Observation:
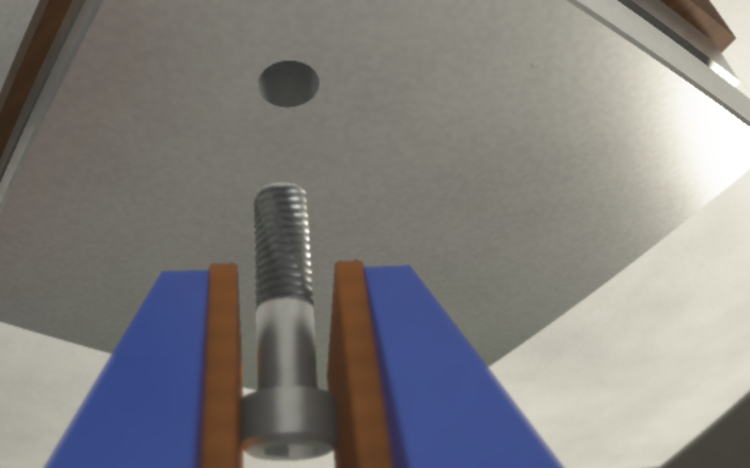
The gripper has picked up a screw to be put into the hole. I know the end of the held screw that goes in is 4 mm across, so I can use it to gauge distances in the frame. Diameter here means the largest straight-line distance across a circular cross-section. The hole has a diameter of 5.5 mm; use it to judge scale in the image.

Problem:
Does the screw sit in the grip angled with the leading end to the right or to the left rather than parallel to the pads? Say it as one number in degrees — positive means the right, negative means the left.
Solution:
0
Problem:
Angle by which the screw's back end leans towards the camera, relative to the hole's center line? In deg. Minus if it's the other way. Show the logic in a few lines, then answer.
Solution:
If it were straight, the screw would be seen about 49° from end-on
It's seen about 57° from end-on
Its back end leans 57 - 49 = 8° further from the camera, so its leading end points nearer to the camera
=> -8
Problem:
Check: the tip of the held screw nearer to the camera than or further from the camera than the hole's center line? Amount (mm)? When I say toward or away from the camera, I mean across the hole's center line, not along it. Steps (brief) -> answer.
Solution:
Leading end at (280, 196), hole at (288, 84)
Gap along the axis ≈ 14.8 mm
Pushed straight in, it lands at (273, 67)
Its miss has a component of 18.0 px nearer to the camera
Scale that way ≈ 8.73 px/mm
Offset = 18.0 / 8.73 = 2.1 mm
=> Nearer, 2.1 mm
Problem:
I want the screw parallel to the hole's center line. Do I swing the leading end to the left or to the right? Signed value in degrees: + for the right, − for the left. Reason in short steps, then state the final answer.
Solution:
Leading end at (280, 196)
10 mm back along its center line: (285, 321)
If it were straight, that would be at (286, 310)
The difference has a component of 2.4 px to the left
At about 15.15 px/mm, that's 2.4 / 15.15 = 0.2 mm
Its back end leans asin(0.2 / 10) = 1° that way, so its leading end points to the right
=> -1
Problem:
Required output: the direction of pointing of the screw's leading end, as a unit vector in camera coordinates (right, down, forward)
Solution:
[-0.02, -0.81, 0.59]
